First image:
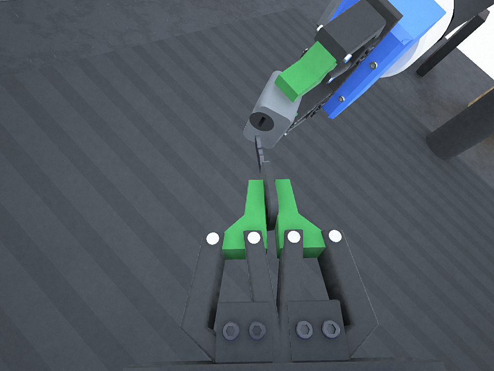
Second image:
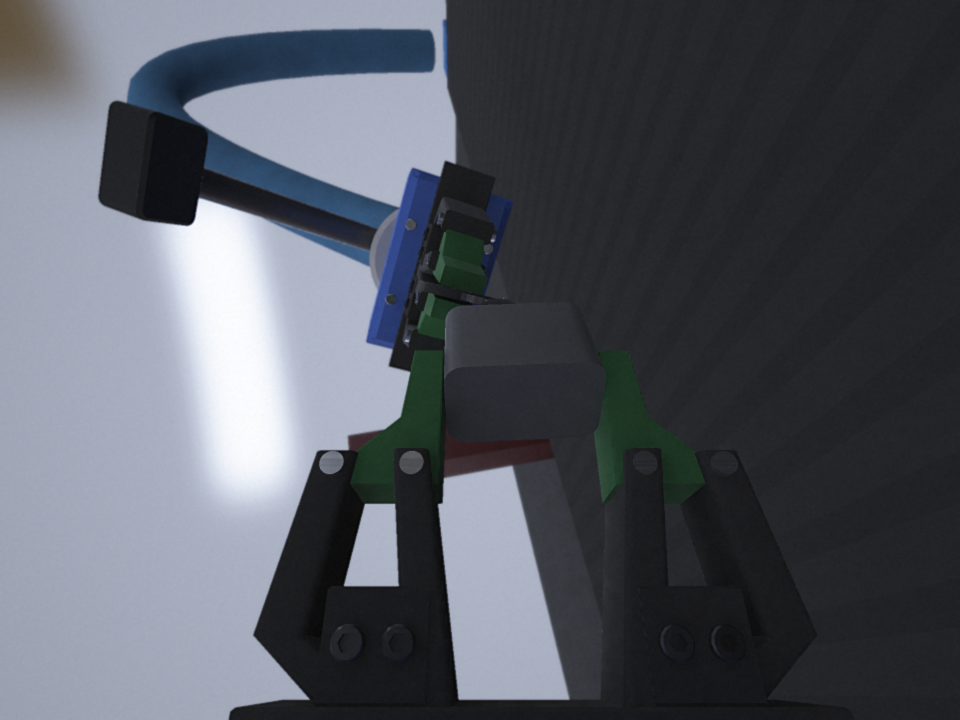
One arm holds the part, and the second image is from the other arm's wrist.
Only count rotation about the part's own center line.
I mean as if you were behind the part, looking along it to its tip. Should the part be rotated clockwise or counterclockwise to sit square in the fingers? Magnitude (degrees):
counterclockwise, 2°

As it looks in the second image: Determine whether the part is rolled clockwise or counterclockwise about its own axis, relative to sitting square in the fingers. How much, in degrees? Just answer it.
counterclockwise, 2°
